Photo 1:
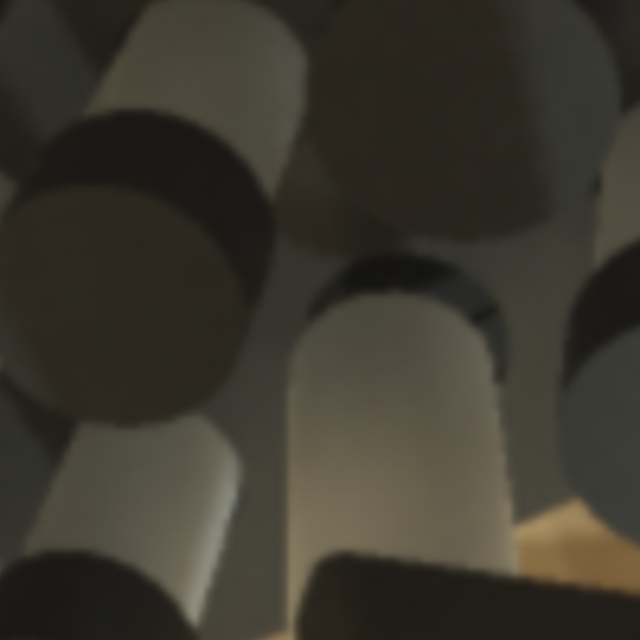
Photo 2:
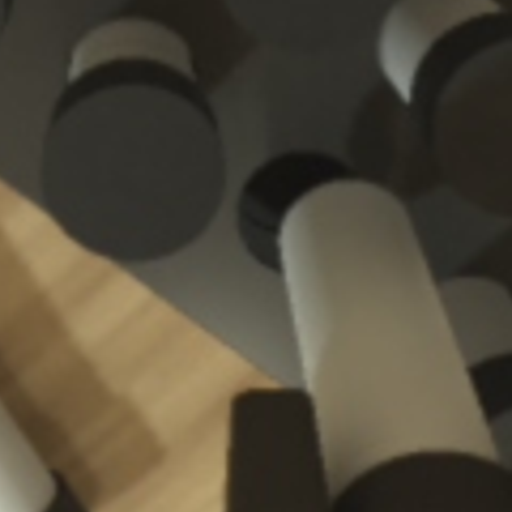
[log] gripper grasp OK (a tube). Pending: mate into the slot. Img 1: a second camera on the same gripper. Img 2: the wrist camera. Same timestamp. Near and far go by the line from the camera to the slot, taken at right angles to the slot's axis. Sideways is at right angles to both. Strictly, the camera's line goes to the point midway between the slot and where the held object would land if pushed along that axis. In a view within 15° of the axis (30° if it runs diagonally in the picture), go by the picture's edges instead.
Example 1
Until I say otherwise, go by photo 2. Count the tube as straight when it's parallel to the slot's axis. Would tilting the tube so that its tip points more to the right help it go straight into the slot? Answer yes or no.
no

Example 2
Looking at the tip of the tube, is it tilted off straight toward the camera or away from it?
Toward

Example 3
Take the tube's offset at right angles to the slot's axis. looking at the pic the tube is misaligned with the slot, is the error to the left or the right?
to the right

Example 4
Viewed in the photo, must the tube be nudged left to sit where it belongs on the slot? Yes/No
Yes

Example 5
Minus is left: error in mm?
3.5 mm
